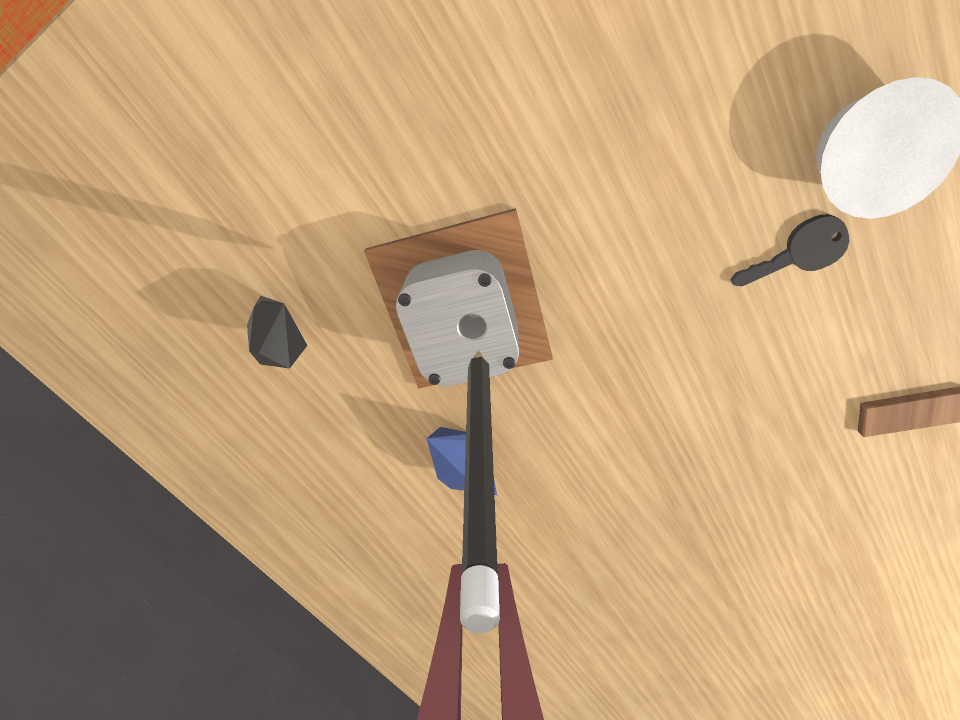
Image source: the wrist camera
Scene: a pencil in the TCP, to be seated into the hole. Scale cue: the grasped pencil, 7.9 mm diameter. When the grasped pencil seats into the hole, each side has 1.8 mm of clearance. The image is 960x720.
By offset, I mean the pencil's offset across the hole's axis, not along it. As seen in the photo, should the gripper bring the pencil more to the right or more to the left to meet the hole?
It should bring it more to the left.

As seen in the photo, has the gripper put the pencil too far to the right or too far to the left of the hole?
It has put it too far to the right.

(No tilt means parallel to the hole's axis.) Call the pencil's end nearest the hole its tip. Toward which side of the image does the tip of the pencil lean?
Left

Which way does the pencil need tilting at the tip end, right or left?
Right

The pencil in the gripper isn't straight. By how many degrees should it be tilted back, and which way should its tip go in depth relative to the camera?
2°, tip toward the camera
